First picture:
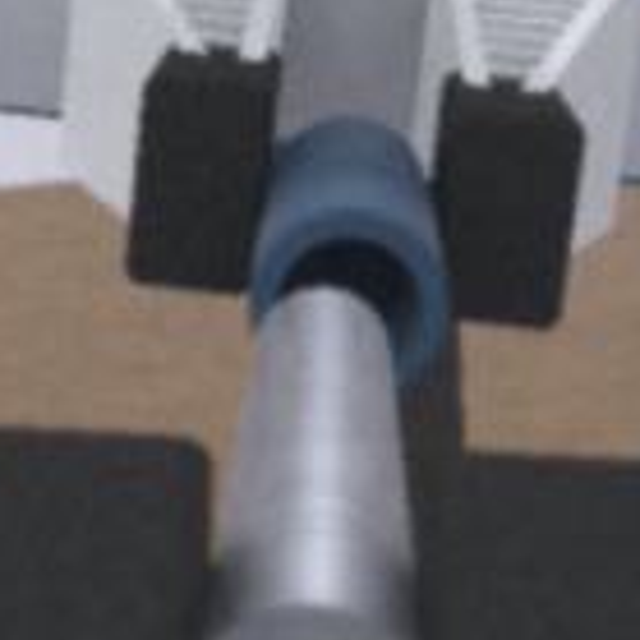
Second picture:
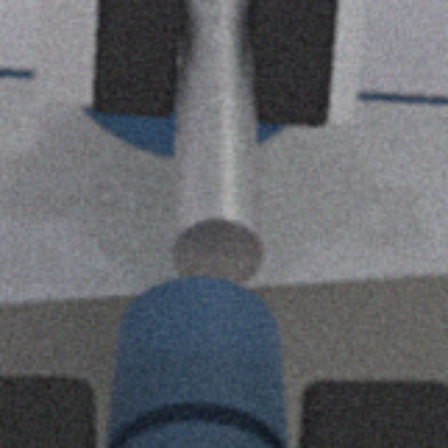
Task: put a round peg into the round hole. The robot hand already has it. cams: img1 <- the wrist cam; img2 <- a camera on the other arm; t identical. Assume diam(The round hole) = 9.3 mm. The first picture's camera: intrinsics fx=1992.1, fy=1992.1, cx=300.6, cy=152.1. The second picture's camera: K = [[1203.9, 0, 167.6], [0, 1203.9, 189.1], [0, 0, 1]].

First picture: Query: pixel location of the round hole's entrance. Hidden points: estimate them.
(348, 307)
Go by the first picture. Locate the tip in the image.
(321, 356)
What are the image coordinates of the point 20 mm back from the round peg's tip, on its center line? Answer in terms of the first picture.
(317, 456)
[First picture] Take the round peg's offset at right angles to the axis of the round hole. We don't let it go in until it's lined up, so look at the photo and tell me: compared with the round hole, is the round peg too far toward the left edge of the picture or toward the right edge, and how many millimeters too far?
Toward the left edge, 1.6 mm
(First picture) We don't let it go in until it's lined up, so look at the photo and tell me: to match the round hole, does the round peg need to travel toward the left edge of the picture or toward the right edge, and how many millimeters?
Toward the right edge, 1.6 mm
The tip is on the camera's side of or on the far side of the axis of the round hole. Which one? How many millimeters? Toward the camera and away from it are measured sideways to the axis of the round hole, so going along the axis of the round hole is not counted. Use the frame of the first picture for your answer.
0.1 mm to the camera's side
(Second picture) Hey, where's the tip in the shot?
(217, 255)
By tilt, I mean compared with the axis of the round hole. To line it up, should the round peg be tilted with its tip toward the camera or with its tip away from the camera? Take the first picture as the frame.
Tilt it 3° with its tip toward the camera.
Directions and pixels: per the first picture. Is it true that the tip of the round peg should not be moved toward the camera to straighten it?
No
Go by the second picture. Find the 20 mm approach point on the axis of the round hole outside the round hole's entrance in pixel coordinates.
(199, 200)
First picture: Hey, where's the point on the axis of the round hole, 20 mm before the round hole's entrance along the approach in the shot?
(349, 405)
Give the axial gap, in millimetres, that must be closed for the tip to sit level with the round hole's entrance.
11.3 mm
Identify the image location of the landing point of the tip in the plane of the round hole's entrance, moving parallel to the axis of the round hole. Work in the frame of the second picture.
(218, 339)
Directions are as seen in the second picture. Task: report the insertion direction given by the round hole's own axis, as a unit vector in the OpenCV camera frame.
[-0.03, 0.53, -0.84]
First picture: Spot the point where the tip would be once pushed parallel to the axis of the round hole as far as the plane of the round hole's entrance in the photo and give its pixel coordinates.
(323, 305)
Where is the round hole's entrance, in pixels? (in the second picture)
(198, 338)
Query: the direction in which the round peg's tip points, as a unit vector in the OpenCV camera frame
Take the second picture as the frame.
[-0.03, 0.57, -0.82]
